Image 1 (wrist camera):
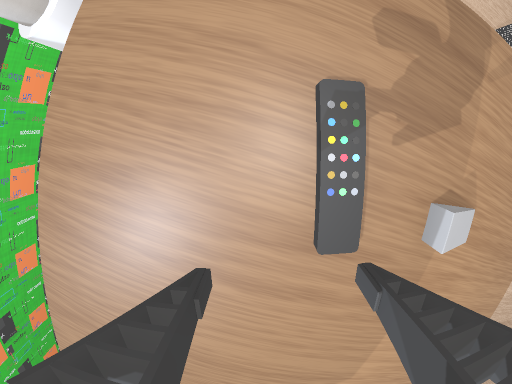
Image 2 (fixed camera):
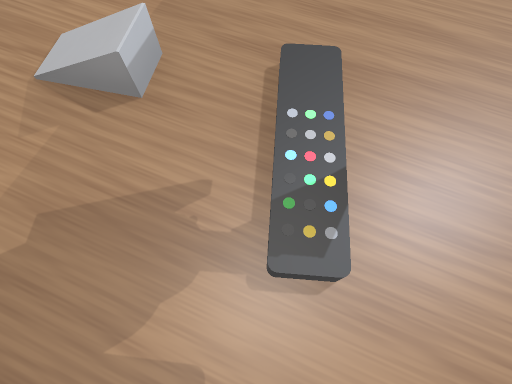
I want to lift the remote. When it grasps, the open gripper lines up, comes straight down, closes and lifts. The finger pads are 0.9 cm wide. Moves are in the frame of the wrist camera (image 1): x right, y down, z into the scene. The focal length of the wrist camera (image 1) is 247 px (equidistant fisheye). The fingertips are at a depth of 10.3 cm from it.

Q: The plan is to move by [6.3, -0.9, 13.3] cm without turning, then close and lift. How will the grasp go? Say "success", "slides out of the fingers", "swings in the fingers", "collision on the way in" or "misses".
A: success
